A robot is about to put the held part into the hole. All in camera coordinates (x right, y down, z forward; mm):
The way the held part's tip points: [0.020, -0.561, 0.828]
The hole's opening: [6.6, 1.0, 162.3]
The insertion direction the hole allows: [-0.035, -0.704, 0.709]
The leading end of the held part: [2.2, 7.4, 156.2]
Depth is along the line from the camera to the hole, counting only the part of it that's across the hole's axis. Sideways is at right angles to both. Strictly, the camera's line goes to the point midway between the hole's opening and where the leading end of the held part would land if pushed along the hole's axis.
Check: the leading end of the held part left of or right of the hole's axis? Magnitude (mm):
left, 4.8 mm
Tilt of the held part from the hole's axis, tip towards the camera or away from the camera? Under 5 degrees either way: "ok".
away
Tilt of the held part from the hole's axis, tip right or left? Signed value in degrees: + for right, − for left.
2.4
